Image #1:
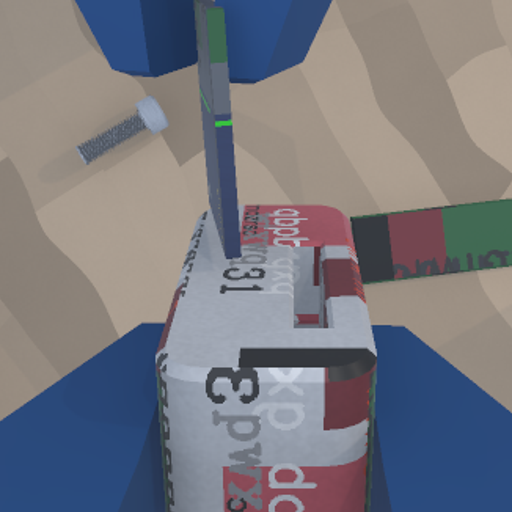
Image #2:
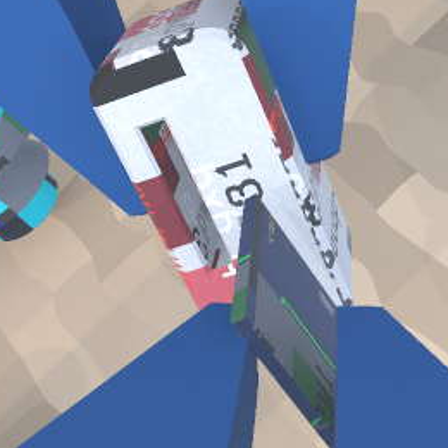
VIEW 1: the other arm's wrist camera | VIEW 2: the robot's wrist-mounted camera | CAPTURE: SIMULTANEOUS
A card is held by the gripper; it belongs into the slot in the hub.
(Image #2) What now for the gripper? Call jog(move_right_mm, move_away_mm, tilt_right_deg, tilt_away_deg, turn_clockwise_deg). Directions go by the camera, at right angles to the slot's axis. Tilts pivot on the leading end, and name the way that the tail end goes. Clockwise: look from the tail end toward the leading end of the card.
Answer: jog(-17.3, -4.7, -2, 1, 10)

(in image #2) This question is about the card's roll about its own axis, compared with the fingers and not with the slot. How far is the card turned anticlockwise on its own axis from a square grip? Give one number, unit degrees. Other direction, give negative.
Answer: 32

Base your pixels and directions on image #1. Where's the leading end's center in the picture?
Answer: (223, 228)

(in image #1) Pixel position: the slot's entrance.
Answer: (308, 279)

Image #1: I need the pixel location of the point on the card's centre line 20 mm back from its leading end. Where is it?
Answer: (213, 91)

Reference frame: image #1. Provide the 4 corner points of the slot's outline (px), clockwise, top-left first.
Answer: (292, 242), (320, 242), (328, 325), (293, 325)

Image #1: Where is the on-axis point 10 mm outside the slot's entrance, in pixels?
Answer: (309, 206)

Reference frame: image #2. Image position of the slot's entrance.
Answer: (188, 200)

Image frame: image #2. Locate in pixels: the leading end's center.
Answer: (292, 255)

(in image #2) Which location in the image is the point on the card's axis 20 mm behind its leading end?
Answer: (292, 331)

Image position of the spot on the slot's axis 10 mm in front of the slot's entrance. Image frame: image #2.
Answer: (177, 232)

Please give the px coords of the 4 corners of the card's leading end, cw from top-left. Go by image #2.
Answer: (244, 199), (256, 192), (337, 308), (326, 313)

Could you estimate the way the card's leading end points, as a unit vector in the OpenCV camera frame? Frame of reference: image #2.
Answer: [-0.02, -0.47, 0.88]

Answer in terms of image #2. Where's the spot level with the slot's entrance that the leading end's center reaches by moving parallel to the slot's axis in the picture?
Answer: (293, 248)

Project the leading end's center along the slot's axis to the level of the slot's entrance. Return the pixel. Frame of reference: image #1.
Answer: (224, 241)

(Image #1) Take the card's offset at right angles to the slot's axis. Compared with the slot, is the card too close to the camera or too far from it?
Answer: Too far

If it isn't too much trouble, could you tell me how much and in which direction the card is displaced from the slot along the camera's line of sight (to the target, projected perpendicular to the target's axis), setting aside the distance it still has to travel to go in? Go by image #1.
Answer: 13.7 mm away from the camera
